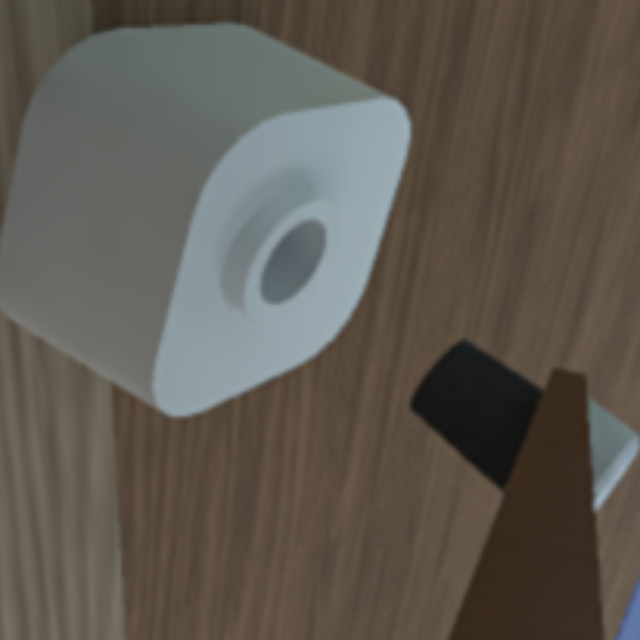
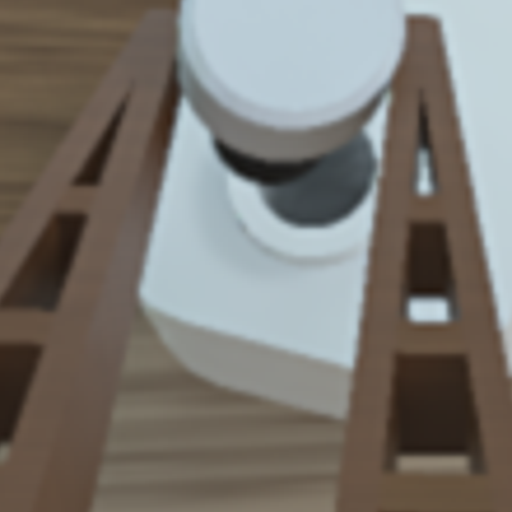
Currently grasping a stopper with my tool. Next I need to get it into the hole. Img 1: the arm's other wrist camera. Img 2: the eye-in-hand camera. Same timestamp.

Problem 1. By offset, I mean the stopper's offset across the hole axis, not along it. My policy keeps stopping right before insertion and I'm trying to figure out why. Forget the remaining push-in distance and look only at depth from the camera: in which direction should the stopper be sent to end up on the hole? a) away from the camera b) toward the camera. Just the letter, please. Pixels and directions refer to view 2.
a
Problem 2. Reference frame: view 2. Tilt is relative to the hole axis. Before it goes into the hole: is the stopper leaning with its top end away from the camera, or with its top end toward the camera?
toward
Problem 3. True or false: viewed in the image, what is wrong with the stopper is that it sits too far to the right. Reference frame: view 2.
False
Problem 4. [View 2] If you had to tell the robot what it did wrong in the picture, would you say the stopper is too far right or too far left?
I'd say it's too far left.
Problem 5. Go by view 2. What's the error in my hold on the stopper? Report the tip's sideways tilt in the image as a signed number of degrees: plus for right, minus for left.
-10°
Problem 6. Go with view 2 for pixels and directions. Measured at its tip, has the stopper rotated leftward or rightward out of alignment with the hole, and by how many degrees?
Leftward, 10°
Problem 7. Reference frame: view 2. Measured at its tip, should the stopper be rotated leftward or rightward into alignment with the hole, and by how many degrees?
Rightward, 10°
